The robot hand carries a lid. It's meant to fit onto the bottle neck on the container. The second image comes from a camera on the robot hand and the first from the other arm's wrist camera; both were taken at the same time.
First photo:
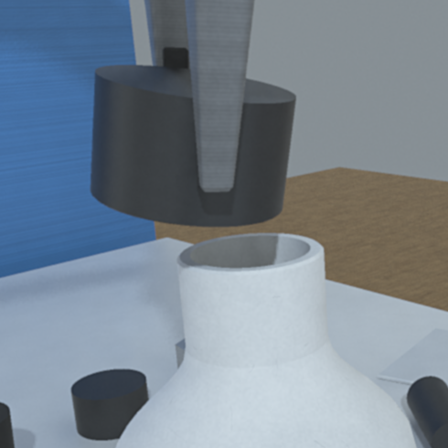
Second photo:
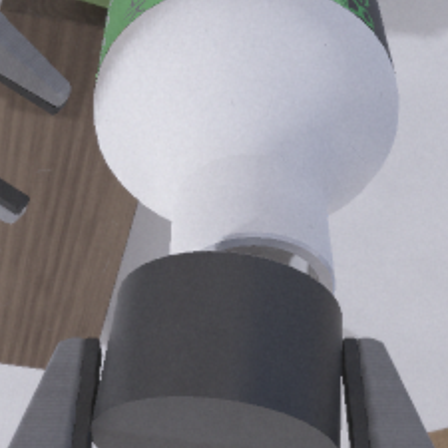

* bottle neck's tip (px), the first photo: (250, 250)
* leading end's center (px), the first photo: (189, 197)
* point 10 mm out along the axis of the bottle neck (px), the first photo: (246, 198)
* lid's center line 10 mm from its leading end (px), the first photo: (193, 141)
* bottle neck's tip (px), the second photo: (251, 291)
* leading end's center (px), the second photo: (229, 310)
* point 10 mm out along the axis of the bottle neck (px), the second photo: (253, 344)
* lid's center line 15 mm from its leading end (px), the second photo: (218, 412)
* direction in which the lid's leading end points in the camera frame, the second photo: [0.10, -0.72, 0.69]
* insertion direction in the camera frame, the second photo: [0.00, -0.60, 0.80]
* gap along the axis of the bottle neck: 12.0 mm
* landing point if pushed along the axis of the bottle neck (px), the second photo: (228, 246)
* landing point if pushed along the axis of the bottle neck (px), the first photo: (195, 263)
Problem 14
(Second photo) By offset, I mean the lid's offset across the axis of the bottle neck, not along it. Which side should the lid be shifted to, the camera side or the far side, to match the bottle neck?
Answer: The far side, 11.1 mm.
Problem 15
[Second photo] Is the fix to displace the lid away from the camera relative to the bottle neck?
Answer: Yes
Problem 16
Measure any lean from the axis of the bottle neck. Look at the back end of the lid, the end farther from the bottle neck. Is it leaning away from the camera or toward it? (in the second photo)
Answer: Away
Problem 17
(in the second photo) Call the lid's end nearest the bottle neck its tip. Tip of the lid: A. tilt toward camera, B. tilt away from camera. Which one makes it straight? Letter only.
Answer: B
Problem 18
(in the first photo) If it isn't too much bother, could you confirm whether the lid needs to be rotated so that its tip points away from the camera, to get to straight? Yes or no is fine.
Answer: No
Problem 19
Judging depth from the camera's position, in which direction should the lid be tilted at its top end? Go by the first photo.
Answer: Away from the camera's position
